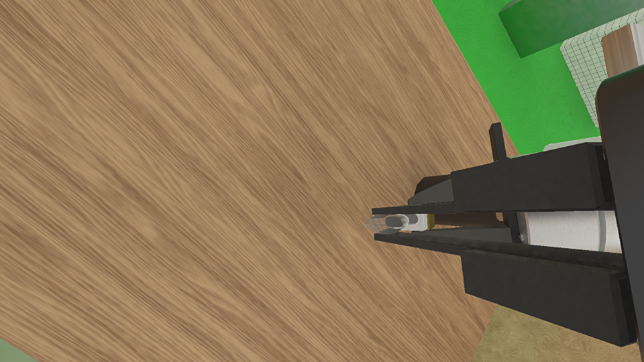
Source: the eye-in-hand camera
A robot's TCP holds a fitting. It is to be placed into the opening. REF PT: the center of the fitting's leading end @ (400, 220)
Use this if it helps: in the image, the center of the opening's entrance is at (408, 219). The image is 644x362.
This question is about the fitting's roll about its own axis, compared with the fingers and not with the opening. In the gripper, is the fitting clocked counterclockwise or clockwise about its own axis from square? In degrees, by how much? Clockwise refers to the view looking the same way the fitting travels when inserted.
clockwise, 4°
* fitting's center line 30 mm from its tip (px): (387, 223)
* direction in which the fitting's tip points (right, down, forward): [0.51, 0.05, 0.86]
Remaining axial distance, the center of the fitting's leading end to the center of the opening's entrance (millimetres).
Hard to tell when looking along the axis: about 10 to 34 mm. A look from the side would help.
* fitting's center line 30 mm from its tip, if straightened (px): (387, 223)
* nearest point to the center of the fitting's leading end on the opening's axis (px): (401, 220)
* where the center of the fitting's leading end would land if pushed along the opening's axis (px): (407, 218)
